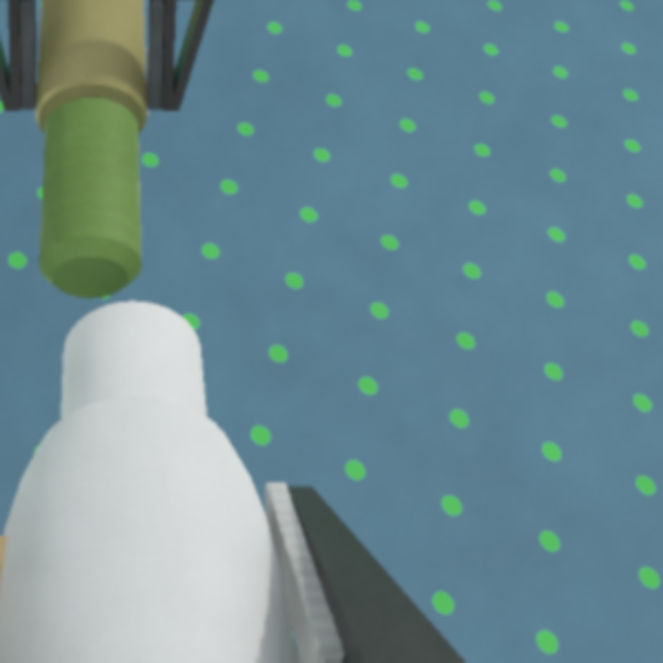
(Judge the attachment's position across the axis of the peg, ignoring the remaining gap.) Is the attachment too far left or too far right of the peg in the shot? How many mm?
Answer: Right, 6 mm
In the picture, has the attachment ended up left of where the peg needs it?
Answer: No
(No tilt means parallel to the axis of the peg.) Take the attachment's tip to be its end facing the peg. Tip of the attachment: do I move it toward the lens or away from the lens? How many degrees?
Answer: Toward the lens, 16°
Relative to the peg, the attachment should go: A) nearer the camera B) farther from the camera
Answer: A
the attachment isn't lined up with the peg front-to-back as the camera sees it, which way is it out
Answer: back, away from the camera
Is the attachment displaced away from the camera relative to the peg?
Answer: Yes
